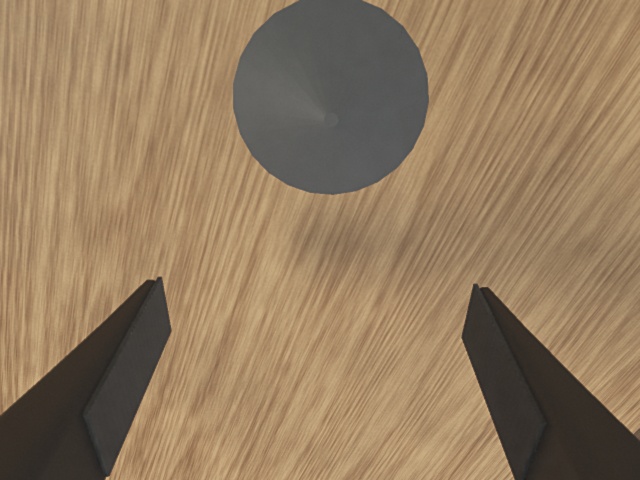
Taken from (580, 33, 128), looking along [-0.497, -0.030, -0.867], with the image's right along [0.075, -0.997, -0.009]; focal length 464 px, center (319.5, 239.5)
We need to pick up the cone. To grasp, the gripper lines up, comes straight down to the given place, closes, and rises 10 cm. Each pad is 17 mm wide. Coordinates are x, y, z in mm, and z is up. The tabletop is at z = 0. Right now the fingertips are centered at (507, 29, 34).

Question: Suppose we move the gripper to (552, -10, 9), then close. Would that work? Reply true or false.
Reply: false
